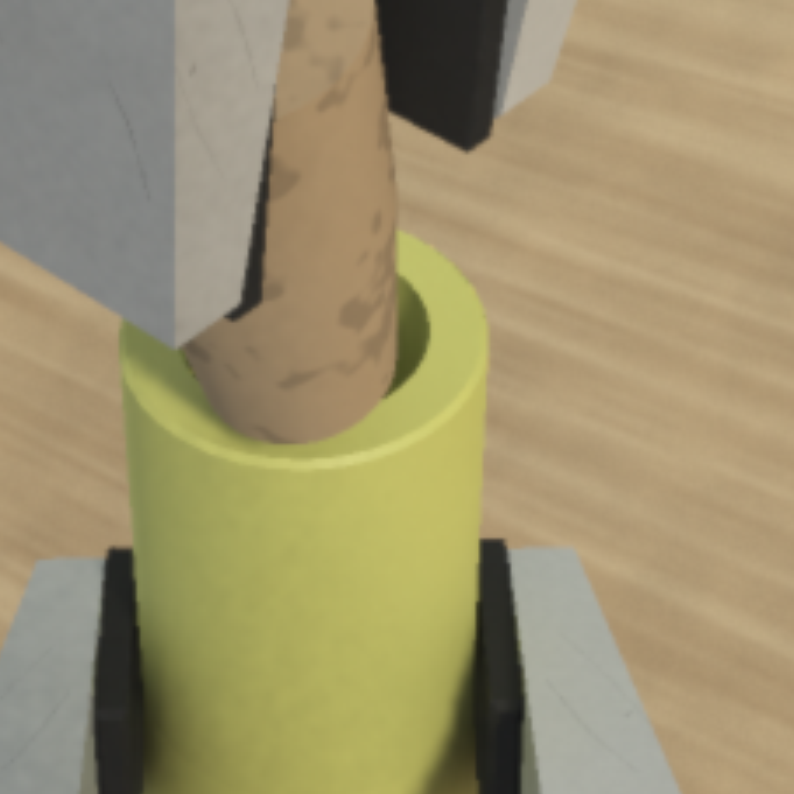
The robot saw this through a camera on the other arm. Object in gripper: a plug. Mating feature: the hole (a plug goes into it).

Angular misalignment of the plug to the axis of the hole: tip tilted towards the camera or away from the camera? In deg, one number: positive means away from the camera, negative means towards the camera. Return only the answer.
10.8

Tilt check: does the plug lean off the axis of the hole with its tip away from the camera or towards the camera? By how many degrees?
Away, 10.8°

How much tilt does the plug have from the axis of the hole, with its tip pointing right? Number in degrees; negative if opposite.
7.1

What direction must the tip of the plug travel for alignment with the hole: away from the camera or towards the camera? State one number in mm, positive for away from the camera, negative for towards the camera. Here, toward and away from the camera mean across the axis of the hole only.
6

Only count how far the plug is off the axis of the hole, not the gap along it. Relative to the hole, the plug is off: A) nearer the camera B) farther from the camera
A

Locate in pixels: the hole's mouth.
[303, 328]

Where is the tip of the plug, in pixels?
[298, 361]

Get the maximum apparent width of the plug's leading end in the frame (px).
197 px

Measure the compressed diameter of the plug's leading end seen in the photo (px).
160 px

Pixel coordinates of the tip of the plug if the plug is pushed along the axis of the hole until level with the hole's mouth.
[299, 396]

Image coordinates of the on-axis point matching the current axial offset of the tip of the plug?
[303, 293]
